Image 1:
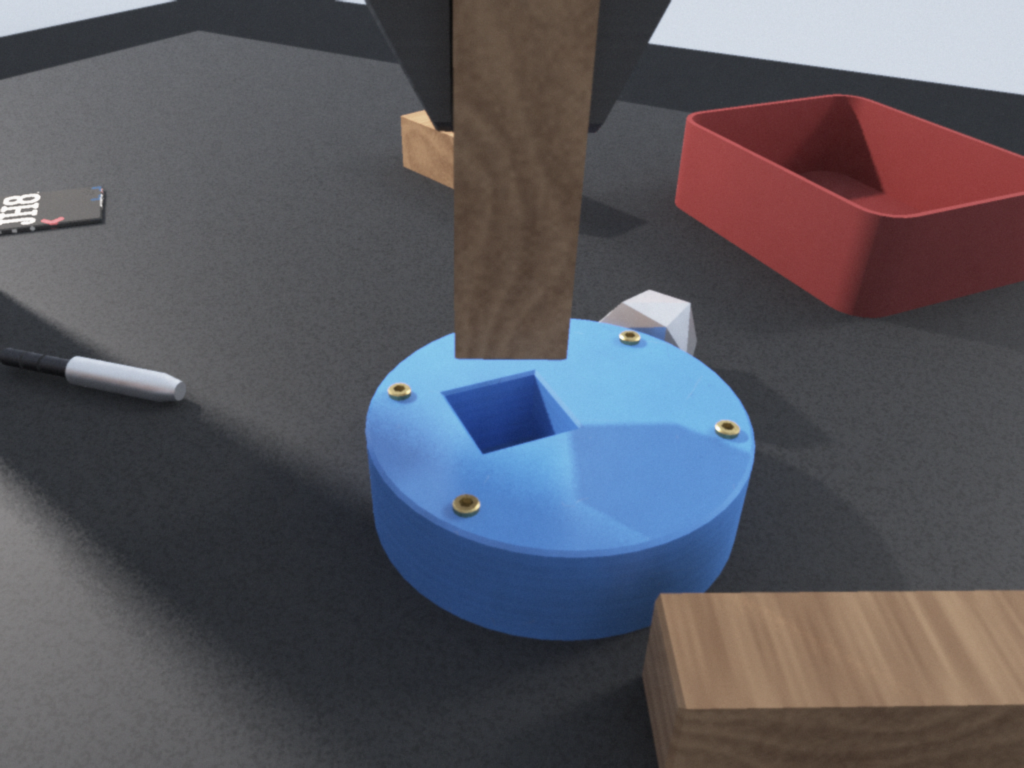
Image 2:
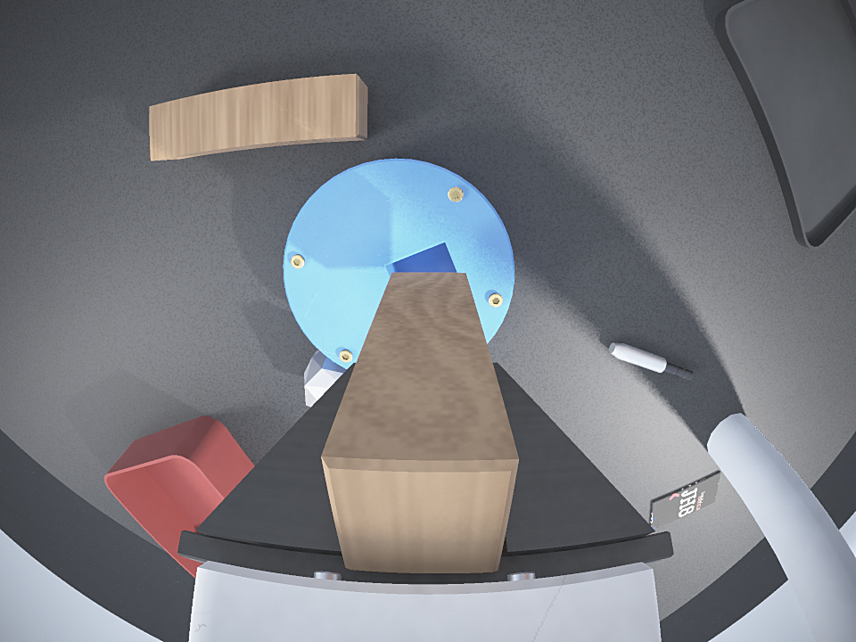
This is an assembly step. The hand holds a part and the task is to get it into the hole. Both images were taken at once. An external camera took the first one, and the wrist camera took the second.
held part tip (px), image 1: (508, 332)
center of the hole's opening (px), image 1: (510, 409)
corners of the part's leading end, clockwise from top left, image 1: (460, 306), (553, 307), (561, 360), (459, 359)
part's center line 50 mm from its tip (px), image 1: (516, 151)
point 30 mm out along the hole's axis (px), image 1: (512, 317)
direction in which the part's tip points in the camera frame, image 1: [-0.04, 0.81, 0.59]
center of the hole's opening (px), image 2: (426, 283)
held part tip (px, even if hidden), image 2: (428, 306)
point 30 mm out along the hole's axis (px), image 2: (426, 306)
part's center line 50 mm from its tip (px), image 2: (426, 363)
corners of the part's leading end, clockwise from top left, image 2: (395, 274), (462, 274), (460, 336), (397, 336)
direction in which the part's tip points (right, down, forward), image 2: [0.01, -0.36, 0.93]
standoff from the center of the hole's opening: 23.8 mm
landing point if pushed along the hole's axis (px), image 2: (428, 288)
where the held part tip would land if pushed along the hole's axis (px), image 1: (507, 404)
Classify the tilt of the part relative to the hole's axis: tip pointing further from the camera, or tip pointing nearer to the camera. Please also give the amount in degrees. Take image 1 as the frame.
further, 1°
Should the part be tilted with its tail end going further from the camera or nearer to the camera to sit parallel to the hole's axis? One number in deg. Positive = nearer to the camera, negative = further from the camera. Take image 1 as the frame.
-1
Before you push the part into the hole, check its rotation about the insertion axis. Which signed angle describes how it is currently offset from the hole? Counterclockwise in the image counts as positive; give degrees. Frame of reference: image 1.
-22°
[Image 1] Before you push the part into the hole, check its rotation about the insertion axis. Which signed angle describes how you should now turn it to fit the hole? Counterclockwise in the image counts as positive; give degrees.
+22°
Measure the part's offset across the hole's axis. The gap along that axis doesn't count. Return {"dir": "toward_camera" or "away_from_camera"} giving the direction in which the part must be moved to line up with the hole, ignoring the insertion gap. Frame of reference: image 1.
{"dir": "toward_camera"}
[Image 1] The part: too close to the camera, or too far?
Too far
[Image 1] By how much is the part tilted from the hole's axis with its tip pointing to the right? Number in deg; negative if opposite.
-1
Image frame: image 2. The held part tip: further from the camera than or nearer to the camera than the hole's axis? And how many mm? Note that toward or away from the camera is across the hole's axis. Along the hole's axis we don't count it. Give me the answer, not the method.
further, 2.4 mm
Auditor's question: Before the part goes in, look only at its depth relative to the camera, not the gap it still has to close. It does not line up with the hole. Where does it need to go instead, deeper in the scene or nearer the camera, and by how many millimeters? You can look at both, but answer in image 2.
Nearer the camera, 2.4 mm
